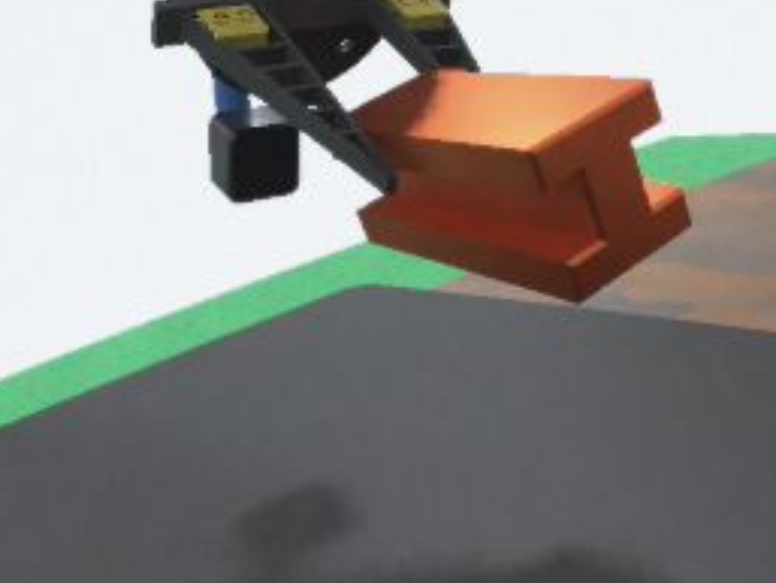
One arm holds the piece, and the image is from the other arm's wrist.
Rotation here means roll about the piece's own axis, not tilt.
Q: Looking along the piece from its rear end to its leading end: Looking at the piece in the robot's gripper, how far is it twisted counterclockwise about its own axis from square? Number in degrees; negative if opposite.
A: -18
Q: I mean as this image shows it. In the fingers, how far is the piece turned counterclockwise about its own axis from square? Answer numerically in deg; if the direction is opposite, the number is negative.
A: +18
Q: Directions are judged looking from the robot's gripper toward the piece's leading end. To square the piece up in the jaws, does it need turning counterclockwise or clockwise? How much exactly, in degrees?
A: Counterclockwise, 18°
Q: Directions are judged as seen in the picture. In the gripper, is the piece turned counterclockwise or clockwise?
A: Counterclockwise
